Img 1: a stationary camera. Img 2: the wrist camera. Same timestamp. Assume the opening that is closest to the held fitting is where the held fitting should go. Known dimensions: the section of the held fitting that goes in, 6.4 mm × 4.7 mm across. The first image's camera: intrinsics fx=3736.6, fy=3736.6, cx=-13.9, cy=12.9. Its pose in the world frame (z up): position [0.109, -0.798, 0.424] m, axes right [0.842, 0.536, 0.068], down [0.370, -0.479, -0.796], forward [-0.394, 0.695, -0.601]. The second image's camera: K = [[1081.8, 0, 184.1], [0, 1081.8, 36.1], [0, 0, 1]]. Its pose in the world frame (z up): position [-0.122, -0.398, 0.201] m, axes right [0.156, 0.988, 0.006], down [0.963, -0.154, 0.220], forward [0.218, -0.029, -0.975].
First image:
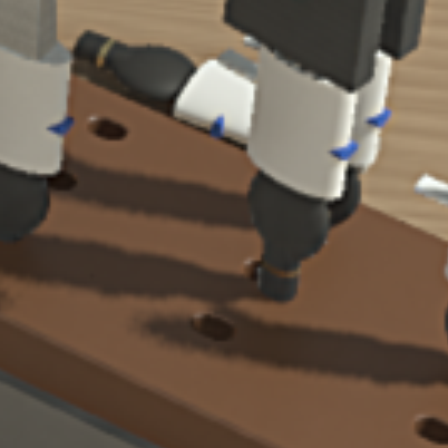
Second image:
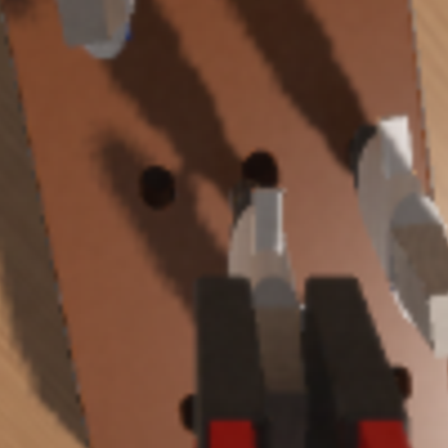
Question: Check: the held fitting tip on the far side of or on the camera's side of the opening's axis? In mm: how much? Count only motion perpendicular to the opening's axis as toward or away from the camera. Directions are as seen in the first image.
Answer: 4.0 mm to the camera's side
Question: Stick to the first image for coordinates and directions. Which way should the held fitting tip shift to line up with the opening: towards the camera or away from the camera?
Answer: Away
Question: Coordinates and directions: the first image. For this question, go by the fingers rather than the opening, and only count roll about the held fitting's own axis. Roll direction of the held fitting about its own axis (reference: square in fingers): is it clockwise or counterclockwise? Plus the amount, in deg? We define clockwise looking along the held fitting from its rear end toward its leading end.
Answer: 0°
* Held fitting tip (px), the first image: (277, 290)
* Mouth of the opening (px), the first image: (263, 272)
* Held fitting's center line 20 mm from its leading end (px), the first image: (291, 189)
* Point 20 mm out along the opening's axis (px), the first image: (278, 172)
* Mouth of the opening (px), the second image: (260, 172)
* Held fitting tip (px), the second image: (246, 199)
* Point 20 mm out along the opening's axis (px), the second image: (272, 225)
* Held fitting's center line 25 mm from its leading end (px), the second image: (258, 270)
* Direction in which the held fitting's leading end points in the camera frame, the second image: [0.00, -0.21, 0.98]
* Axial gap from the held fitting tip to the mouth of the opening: 0.2 mm
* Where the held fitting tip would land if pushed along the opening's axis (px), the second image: (246, 198)
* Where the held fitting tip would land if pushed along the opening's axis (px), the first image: (276, 291)
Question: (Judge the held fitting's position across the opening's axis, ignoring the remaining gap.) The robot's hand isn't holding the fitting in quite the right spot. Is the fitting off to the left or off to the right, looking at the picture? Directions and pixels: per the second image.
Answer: It's off to the left.
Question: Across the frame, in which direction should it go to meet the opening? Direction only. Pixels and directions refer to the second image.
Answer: right
